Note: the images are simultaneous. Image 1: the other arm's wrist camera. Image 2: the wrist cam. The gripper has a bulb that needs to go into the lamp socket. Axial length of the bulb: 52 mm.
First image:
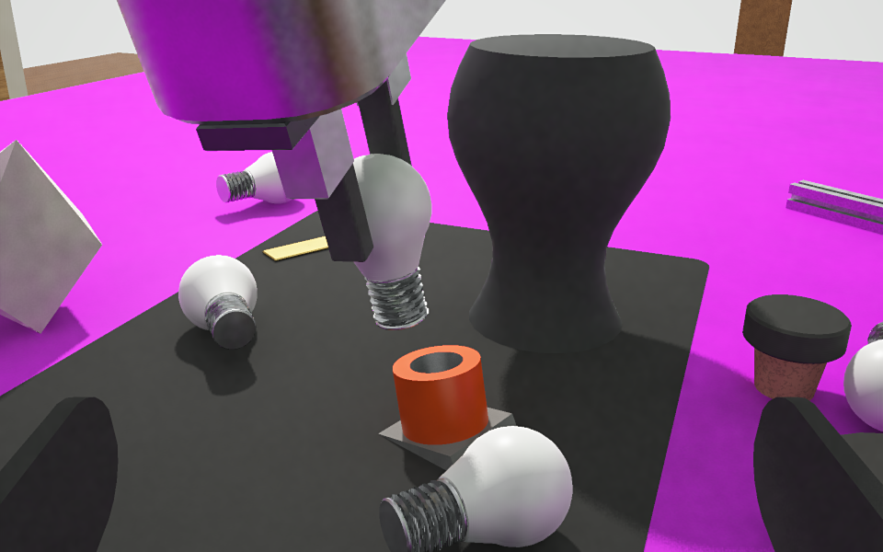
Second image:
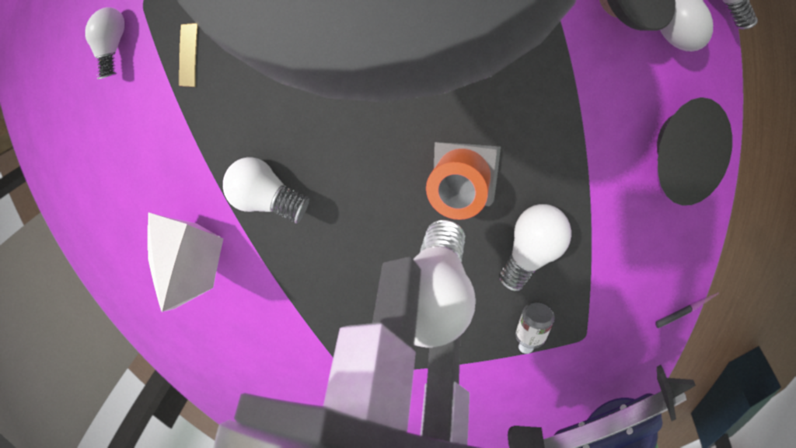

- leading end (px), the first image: (401, 317)
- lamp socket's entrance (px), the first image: (436, 362)
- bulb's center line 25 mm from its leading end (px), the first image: (385, 243)
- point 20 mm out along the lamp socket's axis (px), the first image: (427, 303)
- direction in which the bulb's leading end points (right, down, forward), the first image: [0.17, 0.90, 0.39]
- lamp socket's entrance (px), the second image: (456, 191)
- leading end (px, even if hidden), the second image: (445, 234)
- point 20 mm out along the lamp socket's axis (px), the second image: (448, 212)
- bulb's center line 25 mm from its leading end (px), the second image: (435, 278)
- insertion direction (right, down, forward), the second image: [0.32, -0.49, 0.81]
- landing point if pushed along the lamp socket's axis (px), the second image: (453, 213)
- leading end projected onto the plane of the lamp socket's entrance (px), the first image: (410, 375)
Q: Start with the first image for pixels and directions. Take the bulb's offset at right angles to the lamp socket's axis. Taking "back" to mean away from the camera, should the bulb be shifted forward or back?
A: back
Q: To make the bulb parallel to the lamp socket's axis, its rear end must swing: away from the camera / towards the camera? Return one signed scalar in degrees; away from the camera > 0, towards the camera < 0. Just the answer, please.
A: +8.2
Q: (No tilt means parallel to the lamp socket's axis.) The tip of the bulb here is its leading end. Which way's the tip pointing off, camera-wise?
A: Away from the camera.
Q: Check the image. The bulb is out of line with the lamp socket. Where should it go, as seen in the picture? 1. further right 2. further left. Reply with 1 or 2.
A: 1
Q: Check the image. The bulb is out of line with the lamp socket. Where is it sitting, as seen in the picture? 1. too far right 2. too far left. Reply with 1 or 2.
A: 2
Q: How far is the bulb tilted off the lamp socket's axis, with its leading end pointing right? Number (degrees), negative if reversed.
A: +3.0
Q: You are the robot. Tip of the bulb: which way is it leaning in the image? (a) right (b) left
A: a
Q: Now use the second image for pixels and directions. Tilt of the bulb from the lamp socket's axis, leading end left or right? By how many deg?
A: 5.7° left
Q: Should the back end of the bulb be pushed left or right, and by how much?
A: Left, 5.7°
